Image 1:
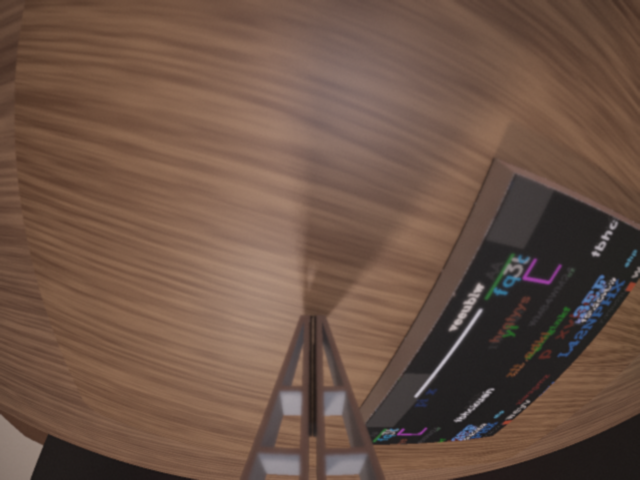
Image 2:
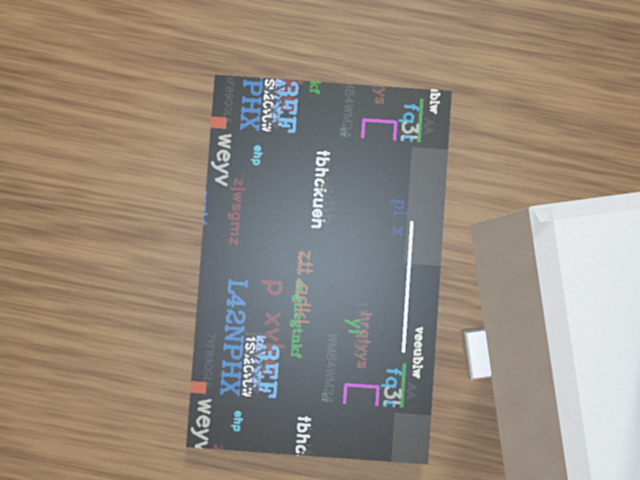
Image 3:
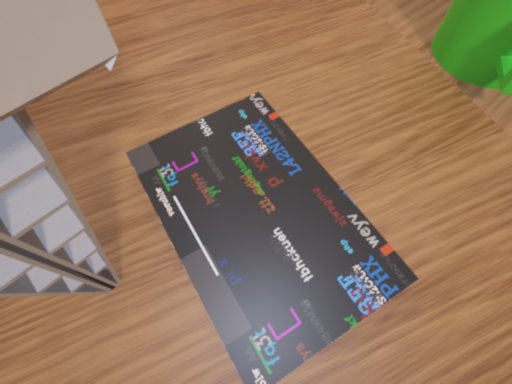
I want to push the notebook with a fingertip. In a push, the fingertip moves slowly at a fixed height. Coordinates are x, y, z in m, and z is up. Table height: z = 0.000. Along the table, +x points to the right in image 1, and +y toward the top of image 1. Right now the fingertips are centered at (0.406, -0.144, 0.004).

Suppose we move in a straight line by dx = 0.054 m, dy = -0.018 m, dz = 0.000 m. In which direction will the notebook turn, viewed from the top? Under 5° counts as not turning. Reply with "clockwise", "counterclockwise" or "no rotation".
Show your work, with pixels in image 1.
The push goes from (313, 324) to (454, 349).
In image 1, it goes mostly right.
The center of mass is at (501, 357). Projected to the push's height, it's at (500, 353).
The push's line passes through the center of mass.
Pushing right, through the center of mass, slides it with almost no turn.
Answer: no rotation
